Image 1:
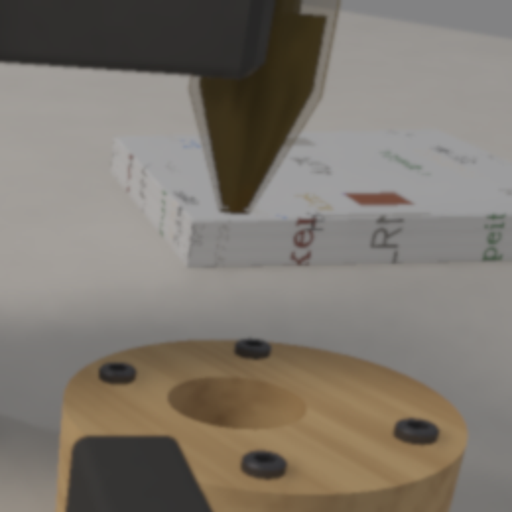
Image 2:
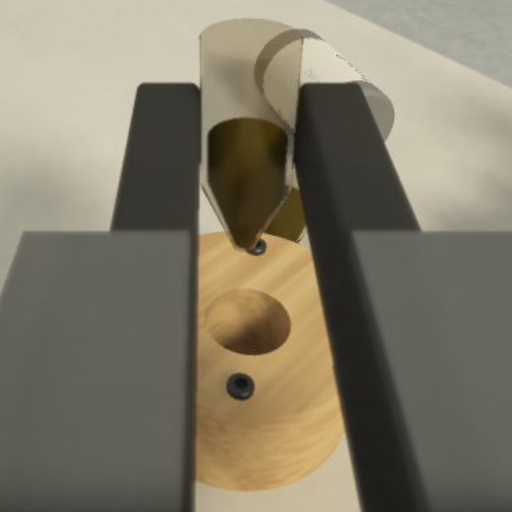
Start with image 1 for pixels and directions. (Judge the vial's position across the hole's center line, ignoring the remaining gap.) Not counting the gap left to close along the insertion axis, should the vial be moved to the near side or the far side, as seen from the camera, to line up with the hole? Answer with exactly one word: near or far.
near
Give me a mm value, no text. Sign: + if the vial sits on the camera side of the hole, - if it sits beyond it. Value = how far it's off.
-5.3
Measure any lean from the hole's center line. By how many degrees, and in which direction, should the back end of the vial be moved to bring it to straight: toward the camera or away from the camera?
4°, toward the camera
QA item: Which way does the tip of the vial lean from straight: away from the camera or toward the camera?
The tip leans 4° toward the camera.
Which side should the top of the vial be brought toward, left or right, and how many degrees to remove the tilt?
Left, 2°
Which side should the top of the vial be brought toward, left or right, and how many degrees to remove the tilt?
Left, 2°
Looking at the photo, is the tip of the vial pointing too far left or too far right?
It's pointing too far left.
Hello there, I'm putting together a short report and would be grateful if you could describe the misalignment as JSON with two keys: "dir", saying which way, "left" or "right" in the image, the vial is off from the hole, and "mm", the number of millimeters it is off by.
{"dir": "left", "mm": 4.6}
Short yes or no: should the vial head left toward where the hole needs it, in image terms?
No
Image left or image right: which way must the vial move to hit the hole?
Image right
